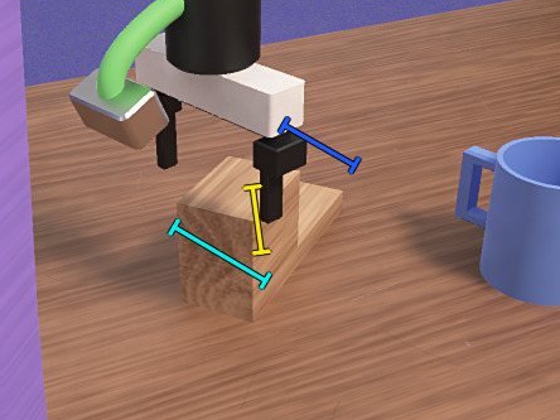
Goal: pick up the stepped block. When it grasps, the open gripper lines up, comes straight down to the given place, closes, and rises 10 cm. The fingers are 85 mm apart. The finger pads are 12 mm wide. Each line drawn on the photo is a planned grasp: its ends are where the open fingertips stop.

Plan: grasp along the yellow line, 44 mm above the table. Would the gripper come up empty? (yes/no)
yes
